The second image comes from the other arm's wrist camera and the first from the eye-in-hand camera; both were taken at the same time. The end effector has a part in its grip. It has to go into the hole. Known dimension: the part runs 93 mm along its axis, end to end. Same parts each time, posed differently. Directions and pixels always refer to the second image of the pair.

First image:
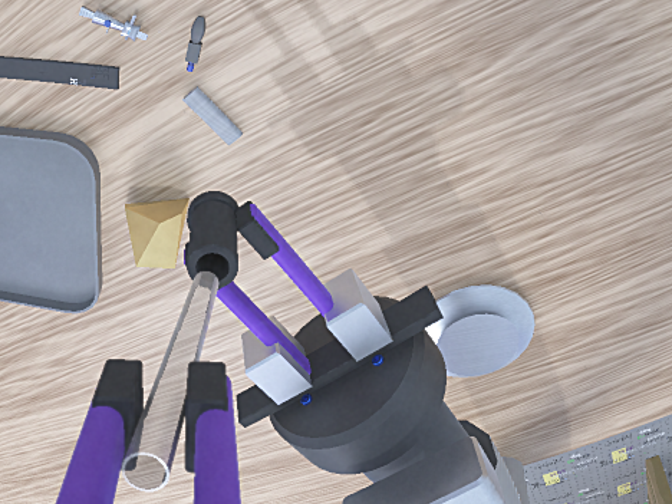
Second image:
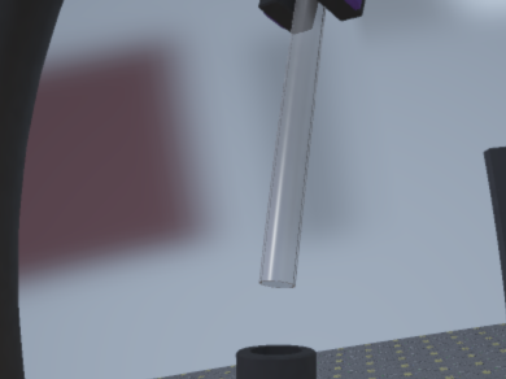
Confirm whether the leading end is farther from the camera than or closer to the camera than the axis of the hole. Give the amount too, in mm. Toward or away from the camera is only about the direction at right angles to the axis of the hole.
Farther, 3 mm
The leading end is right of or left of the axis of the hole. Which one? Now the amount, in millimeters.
0 mm
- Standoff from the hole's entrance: 13 mm

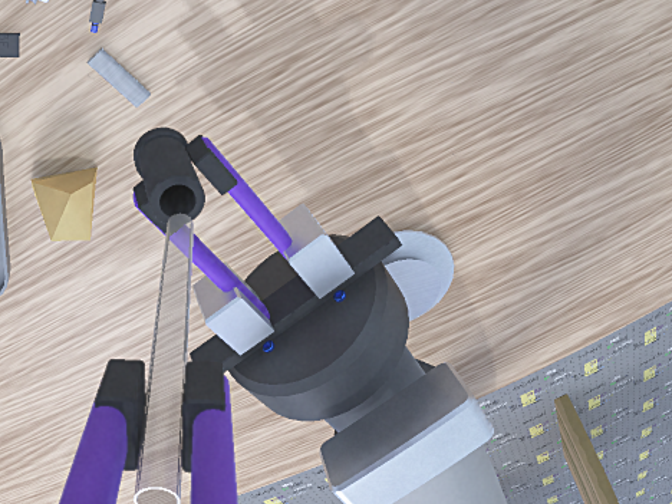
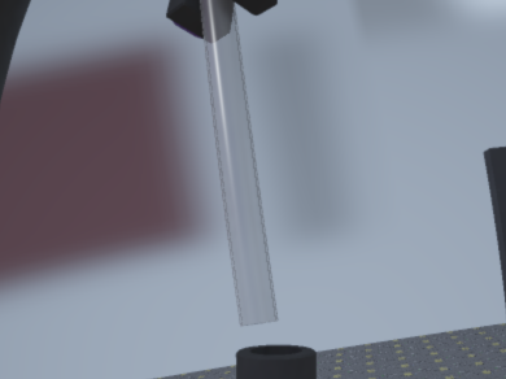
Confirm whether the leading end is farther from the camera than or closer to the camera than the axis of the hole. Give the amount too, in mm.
Closer, 3 mm
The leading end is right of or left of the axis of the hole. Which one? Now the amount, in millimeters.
Left, 3 mm
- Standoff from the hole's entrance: 6 mm

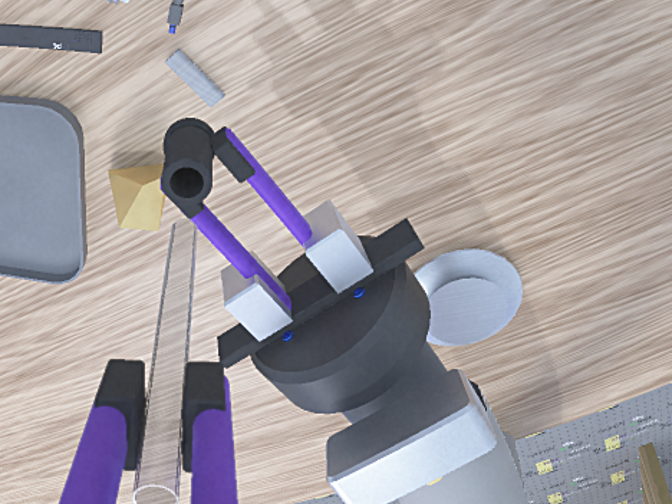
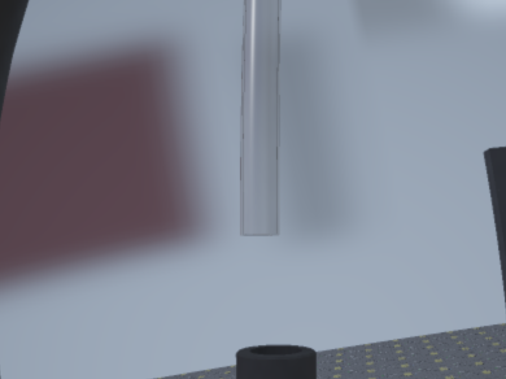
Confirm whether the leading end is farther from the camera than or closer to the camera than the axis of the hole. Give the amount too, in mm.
Closer, 3 mm
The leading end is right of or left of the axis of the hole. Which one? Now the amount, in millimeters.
Left, 3 mm
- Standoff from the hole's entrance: 23 mm

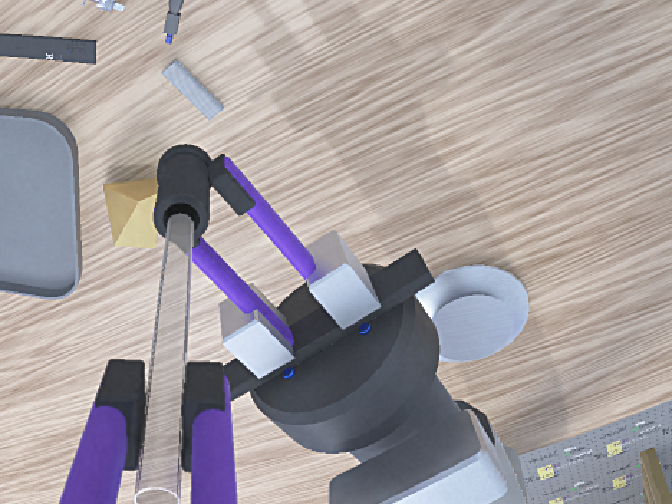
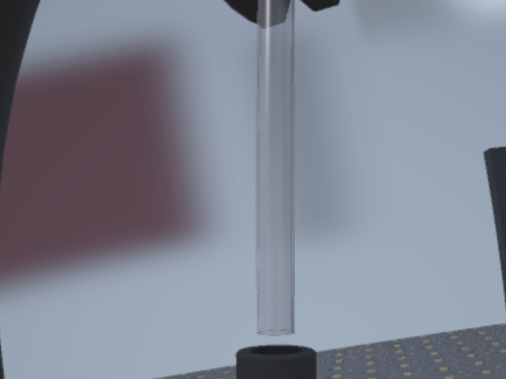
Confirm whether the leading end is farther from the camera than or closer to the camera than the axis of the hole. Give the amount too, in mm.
0 mm
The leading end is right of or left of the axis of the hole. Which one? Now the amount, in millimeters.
0 mm
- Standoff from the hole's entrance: 4 mm

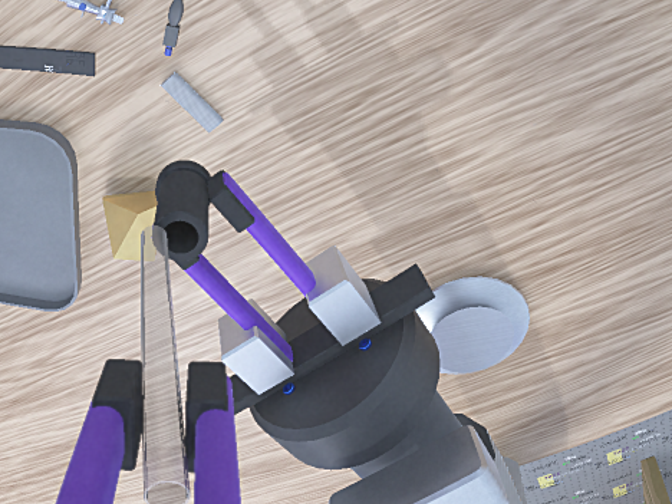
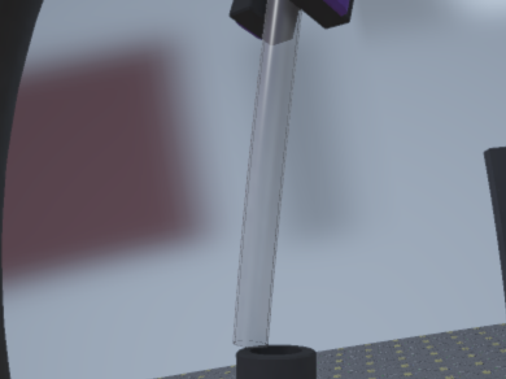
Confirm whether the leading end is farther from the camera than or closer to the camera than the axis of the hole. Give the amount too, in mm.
Farther, 5 mm
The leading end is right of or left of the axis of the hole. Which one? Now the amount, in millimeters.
Left, 5 mm
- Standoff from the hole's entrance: 1 mm

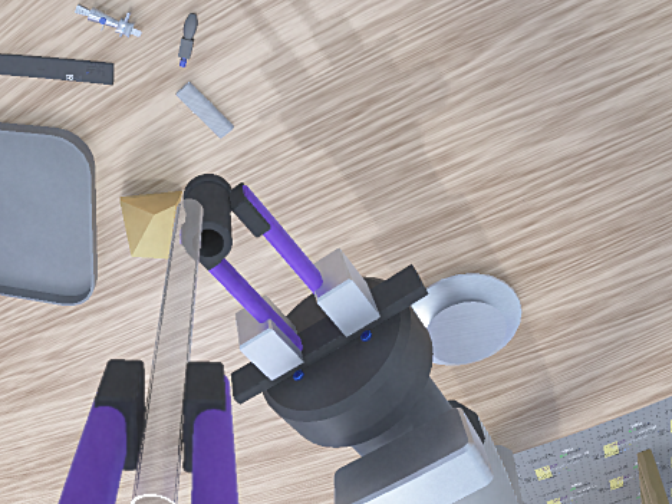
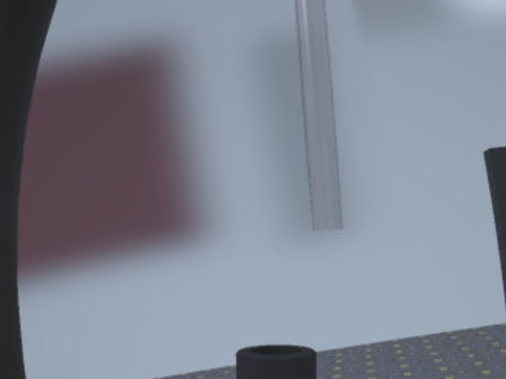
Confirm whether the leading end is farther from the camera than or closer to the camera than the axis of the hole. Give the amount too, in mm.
Farther, 22 mm
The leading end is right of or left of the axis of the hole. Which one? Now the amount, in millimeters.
Right, 11 mm
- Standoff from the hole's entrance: 25 mm
